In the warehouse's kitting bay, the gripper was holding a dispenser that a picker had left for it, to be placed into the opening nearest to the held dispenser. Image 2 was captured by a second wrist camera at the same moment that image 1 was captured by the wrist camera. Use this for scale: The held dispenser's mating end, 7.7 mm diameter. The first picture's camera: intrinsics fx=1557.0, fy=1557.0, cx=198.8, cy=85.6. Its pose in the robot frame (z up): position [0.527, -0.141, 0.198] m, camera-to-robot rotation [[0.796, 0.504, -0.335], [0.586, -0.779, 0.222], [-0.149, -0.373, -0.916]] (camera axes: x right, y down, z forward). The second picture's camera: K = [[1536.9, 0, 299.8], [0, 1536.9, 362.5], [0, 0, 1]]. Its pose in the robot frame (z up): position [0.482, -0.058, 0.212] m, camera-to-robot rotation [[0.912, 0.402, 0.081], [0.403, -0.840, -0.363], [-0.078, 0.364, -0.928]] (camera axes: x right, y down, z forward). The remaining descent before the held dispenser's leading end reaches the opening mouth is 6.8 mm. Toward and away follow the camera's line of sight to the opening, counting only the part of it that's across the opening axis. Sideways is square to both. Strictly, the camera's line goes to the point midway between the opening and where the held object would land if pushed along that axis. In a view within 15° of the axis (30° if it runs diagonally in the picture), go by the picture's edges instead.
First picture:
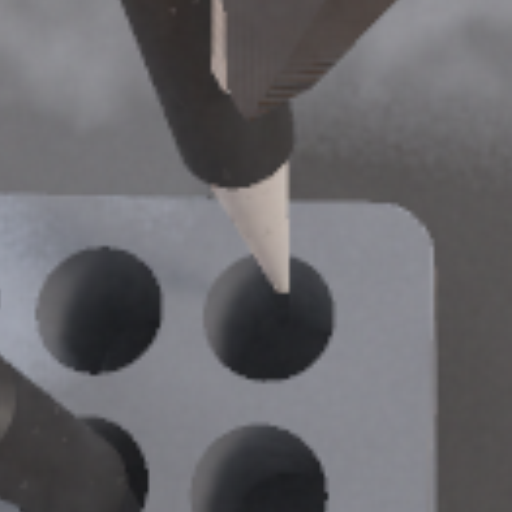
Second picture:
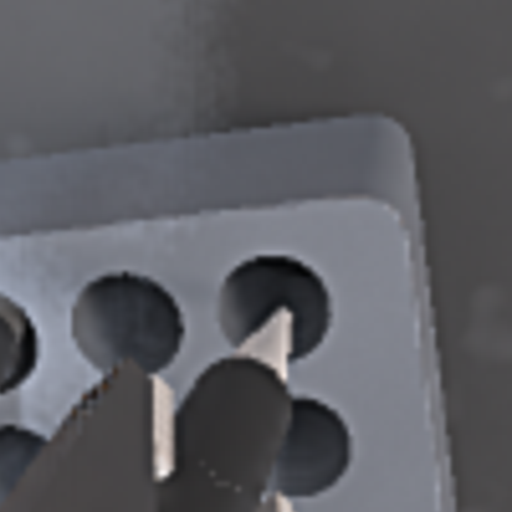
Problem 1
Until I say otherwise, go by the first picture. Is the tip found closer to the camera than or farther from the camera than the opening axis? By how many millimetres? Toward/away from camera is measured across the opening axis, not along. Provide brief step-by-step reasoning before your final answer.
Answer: The first picture: tip at (282, 285), opening at (268, 315)
The second picture: tip at (283, 316), opening at (273, 310)
Let g be the gap along the axis, d the offset away from the first picture's camera, and s the offset to the right in the first picture
s ≈ 2.4 mm
In the first picture it looks 2.1 mm out along the axis: 0.26 g + 0.97 d - 0.03 s = 2.1
In the second picture it looks 0.4 mm out along the axis: 0.34 g - 0.62 d - 0.71 s = 0.4
Solving: g = 6.9 mm, d = 0.4 mm
=> Farther, 0.4 mm
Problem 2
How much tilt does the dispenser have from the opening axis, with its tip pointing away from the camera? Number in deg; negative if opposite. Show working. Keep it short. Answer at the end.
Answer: If it were straight, the dispenser would be seen about 16° from end-on
It's seen about 21° from end-on
Its back end leans 21 - 16 = 5° farther from the camera, so its tip points closer to the camera
=> -5
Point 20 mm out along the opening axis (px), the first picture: (244, 262)
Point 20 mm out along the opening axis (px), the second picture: (256, 373)
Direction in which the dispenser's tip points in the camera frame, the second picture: [0.11, -0.27, 0.96]
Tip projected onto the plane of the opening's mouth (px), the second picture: (289, 296)
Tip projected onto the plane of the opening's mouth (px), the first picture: (288, 302)
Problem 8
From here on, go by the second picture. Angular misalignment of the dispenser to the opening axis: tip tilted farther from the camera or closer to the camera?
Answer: Farther
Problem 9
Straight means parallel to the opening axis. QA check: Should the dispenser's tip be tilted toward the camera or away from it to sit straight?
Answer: The tip should be tilted 5° toward the camera.
